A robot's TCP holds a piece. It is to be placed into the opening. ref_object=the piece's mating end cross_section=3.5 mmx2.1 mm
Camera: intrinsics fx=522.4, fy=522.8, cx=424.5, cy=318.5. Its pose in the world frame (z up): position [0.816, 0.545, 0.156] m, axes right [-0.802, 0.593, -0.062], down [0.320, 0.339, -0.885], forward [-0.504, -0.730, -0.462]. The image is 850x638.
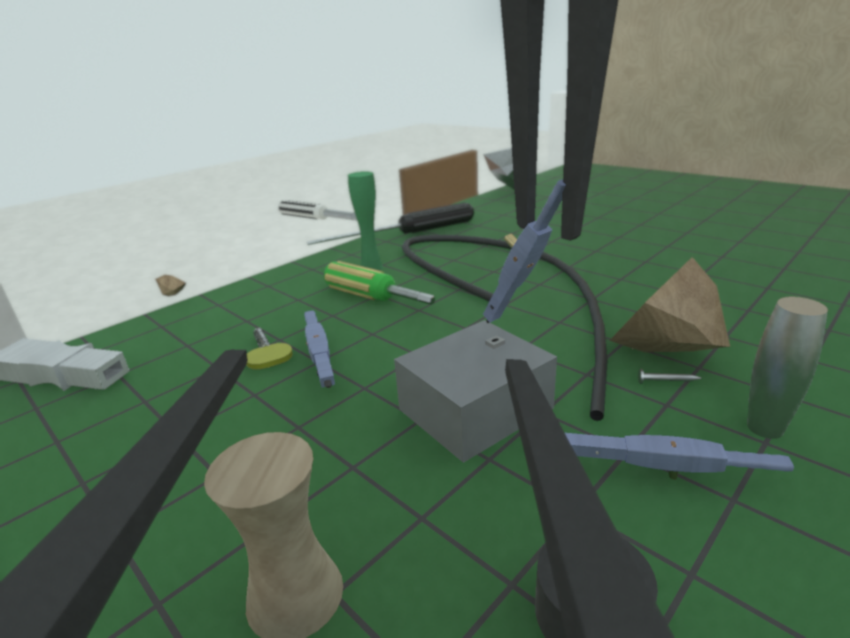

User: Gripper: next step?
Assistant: Tilt the piece's top 19.0° left and 23.7° away from the camera, pivoting on its tip. Shift the piece 3.1 mm right and 11.0 mm towards the camera. Then push it straight in.

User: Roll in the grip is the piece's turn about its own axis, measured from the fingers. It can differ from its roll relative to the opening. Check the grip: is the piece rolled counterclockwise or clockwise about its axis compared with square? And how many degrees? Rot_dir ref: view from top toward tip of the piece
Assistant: Hard to tell from this view: probably between 7.0° clockwise and 53.0° counterclockwise. A closer look or another angle would help.

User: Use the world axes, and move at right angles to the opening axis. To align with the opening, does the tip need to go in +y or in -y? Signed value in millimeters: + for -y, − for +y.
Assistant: -10.2

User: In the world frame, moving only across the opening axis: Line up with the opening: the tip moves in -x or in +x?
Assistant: +x

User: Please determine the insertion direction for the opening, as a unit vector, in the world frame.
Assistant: [0.00, 0.00, -1.00]

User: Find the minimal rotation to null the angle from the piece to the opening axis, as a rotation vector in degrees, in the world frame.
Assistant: [30, -1, 0]

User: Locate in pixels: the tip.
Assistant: (488, 322)

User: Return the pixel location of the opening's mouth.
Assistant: (495, 340)

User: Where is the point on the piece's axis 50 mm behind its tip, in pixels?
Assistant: (529, 247)

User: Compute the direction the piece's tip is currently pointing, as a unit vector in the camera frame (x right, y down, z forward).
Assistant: [-0.23, 0.59, 0.78]

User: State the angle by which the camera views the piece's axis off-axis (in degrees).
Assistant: 41.8°

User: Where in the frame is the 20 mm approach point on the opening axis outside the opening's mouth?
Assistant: (495, 300)

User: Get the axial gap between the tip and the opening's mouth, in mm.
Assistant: 3.3 mm

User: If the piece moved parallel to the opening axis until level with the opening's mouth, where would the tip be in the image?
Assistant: (488, 328)

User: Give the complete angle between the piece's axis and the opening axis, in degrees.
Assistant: 30.0°
